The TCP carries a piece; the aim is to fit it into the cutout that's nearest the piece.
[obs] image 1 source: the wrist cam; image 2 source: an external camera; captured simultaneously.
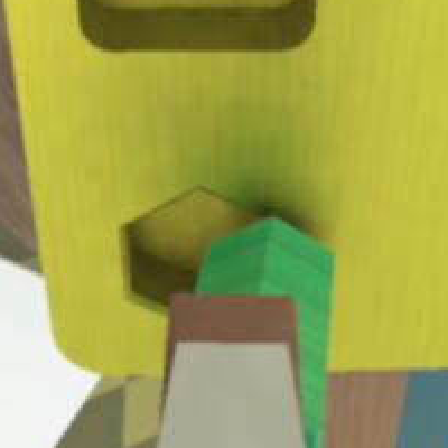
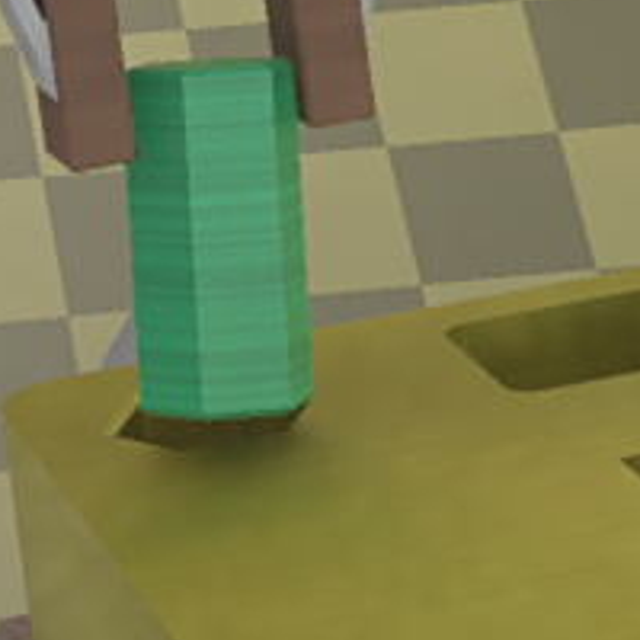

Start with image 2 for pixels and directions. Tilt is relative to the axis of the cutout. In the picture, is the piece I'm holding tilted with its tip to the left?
Yes
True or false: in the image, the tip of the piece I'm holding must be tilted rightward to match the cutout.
True
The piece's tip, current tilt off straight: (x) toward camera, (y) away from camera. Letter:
x
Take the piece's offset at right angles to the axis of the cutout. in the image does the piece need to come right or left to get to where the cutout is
left
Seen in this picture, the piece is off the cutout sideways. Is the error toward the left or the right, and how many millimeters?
Toward the right, 2 mm
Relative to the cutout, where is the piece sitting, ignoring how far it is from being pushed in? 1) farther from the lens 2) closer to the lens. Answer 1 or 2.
2
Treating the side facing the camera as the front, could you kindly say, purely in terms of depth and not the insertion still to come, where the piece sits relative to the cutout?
In front of it
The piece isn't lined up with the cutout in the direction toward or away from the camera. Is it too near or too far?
Too near
